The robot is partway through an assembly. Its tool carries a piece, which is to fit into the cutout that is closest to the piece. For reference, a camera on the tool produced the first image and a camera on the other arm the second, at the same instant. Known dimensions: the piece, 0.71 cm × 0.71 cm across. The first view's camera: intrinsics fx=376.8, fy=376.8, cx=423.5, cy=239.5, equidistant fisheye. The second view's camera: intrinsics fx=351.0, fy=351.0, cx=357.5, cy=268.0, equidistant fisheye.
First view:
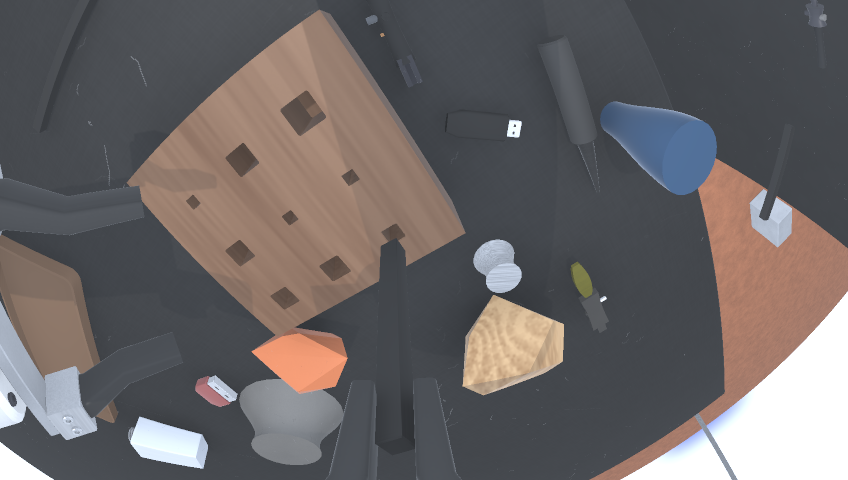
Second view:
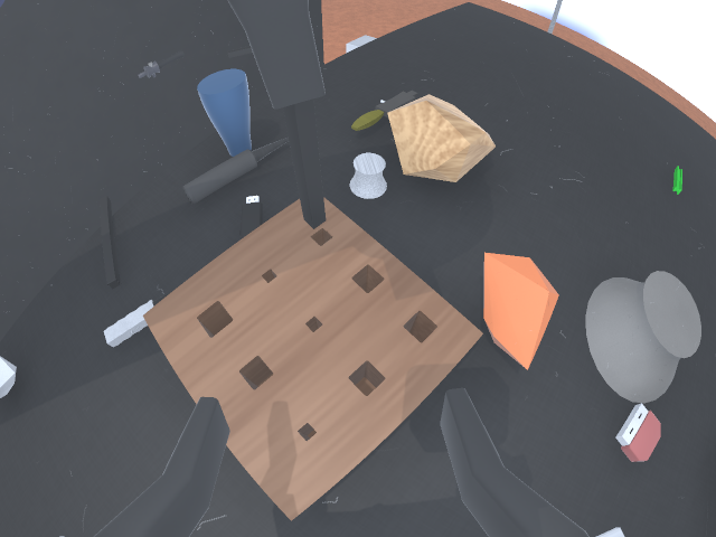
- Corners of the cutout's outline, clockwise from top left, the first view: [381, 232], [396, 223], [405, 236], [390, 245]
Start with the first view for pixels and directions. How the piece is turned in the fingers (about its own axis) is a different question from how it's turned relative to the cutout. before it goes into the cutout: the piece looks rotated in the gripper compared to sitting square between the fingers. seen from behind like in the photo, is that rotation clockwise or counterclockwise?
counterclockwise
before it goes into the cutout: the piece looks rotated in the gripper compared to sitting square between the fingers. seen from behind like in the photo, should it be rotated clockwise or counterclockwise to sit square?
clockwise
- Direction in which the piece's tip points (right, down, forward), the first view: [-0.07, -0.51, 0.86]
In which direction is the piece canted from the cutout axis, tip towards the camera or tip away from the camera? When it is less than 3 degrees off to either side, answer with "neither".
neither
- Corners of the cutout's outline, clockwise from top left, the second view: [310, 236], [322, 227], [332, 236], [320, 245]
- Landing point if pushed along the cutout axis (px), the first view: [391, 230]
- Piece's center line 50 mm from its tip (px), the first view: [394, 343]
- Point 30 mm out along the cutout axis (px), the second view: [316, 193]
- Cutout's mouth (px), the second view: [321, 236]
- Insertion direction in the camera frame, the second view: [-0.01, 0.50, 0.86]
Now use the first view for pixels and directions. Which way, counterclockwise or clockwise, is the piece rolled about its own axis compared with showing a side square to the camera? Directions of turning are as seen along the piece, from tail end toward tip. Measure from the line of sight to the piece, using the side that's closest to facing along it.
Counterclockwise
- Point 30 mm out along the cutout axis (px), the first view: [398, 277]
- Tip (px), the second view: [315, 220]
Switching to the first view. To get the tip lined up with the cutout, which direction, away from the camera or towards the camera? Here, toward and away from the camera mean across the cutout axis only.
Away
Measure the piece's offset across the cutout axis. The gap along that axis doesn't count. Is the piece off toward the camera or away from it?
toward
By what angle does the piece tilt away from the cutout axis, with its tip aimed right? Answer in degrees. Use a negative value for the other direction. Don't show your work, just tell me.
3
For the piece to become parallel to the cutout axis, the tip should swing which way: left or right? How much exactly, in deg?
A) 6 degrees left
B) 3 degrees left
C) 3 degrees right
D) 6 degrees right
B
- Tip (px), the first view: [393, 248]
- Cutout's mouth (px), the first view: [393, 234]
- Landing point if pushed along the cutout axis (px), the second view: [317, 238]
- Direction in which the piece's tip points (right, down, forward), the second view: [-0.01, 0.46, 0.89]
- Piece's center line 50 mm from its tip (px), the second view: [302, 132]
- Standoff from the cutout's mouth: 13.7 mm
